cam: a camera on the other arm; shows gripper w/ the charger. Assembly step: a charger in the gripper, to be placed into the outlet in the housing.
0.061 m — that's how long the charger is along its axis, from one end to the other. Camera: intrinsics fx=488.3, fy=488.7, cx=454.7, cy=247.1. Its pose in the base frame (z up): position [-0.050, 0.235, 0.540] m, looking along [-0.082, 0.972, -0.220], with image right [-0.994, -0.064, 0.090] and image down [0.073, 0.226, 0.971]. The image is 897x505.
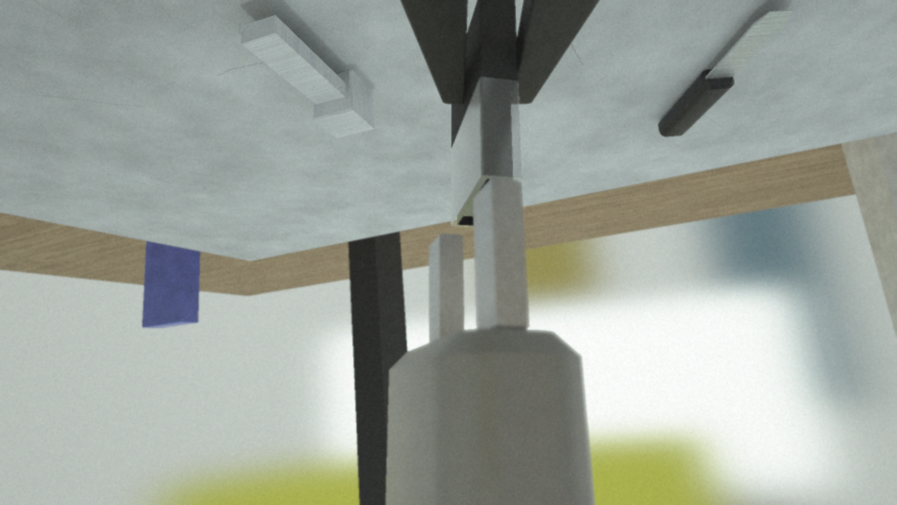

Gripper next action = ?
Swing the charger's back end 3 deg away from the viewer, pivoting on its tip. Turn it 8 deg anticlockwise, as seen from its back end. Move the charger 2.5 mm to the right and 27.7 mm away from the viewer. Then push it straight in.
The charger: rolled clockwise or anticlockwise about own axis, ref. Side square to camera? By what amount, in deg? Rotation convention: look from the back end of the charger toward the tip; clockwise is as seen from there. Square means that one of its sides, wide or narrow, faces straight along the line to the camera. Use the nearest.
20 deg clockwise
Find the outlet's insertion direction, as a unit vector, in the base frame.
[-0.09, 0.02, -1.00]
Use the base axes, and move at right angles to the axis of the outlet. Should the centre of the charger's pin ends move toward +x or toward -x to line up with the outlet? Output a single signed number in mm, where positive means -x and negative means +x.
5.4
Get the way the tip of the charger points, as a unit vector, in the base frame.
[-0.08, 0.07, -0.99]
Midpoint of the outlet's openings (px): (481, 205)
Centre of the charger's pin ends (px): (467, 216)
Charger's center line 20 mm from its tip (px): (470, 354)
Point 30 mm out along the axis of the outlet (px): (483, 352)
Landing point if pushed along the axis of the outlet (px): (466, 146)
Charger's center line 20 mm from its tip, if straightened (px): (468, 354)
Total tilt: 3 deg
